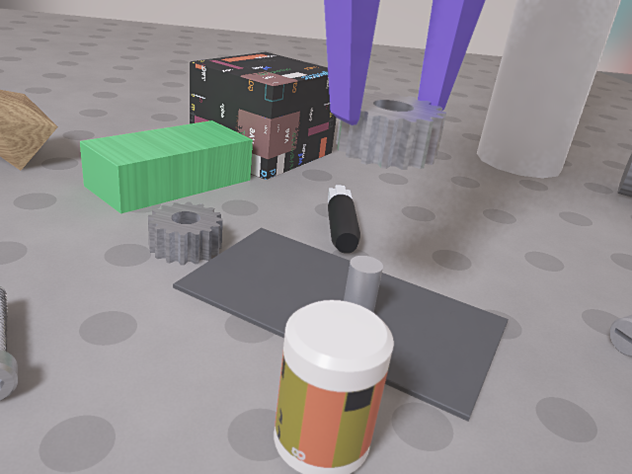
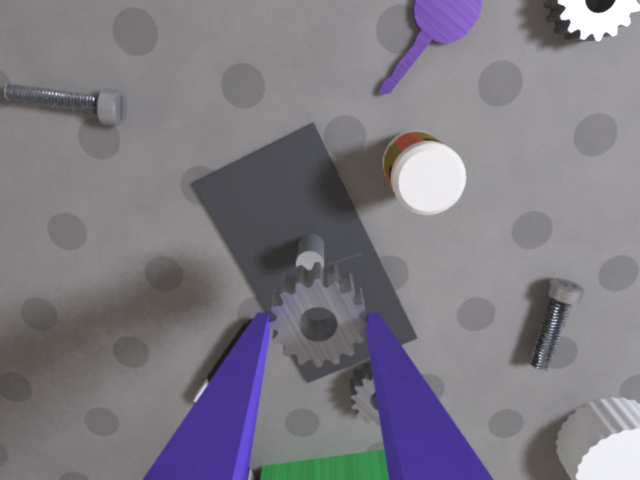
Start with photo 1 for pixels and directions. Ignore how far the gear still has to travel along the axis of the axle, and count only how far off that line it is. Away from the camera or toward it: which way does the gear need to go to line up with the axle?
away
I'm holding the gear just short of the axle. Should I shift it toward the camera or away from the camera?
I should shift it away from the camera.
